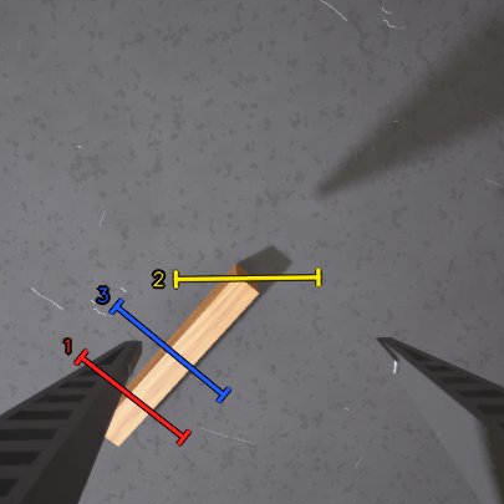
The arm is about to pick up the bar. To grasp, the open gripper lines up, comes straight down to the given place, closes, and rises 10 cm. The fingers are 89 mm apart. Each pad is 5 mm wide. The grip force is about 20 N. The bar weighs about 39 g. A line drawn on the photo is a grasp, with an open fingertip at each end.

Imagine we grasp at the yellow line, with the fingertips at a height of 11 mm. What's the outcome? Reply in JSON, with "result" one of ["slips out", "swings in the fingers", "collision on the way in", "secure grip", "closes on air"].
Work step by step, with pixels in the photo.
Open fingertips: (176, 279) and (318, 277)
Way in: clear.
The fingers overlap it by 17 mm from their tips.
They meet a corner or a slope.
That's too steep for friction to hold.
Answer: {"result": "slips out"}
